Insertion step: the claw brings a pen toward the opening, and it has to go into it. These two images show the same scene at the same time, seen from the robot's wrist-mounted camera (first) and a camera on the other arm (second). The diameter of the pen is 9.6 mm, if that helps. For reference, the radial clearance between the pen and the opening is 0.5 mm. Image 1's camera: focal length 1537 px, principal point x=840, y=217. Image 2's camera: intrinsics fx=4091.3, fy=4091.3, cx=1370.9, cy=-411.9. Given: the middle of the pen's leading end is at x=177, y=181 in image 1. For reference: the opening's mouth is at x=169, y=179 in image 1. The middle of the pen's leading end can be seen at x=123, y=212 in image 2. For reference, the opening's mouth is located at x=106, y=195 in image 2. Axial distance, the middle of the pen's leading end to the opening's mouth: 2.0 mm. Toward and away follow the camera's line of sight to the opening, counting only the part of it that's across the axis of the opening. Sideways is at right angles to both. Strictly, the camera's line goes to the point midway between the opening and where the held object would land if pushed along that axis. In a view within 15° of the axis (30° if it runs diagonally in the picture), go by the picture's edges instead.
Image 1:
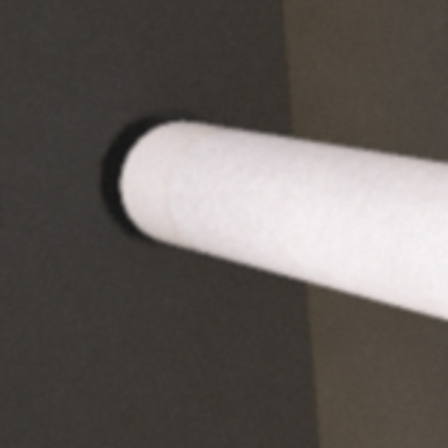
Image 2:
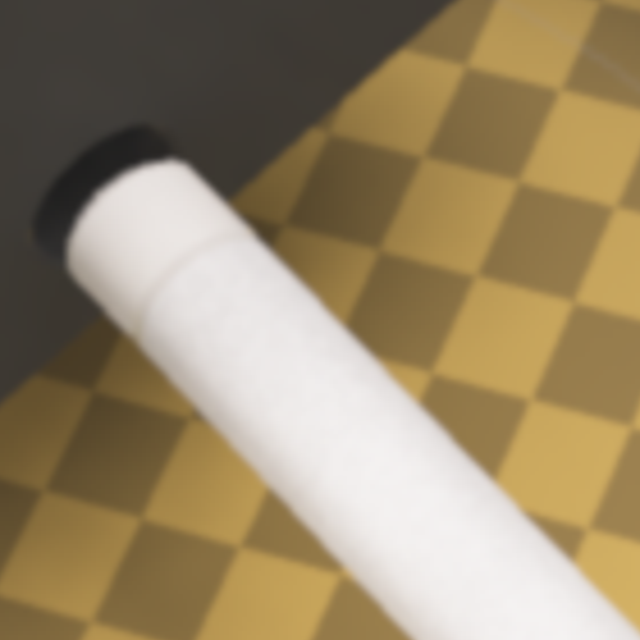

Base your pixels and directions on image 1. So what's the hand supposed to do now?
It's lined up and straight, so push it straight in.
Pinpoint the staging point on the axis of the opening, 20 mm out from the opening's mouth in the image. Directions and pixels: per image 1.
x=290, y=200
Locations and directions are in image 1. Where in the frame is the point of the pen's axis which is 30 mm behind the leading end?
x=385, y=226
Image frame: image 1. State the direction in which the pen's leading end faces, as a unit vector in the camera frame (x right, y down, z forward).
[-0.75, -0.12, 0.66]
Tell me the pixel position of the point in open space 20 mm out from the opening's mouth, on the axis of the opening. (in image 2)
x=298, y=385
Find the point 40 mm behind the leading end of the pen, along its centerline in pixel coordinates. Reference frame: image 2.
x=515, y=626
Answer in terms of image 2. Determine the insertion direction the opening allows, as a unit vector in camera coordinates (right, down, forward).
[-0.73, -0.53, 0.42]
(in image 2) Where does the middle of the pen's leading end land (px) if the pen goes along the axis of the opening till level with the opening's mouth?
x=104, y=194
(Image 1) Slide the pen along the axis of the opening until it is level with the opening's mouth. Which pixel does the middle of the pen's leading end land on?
x=166, y=179
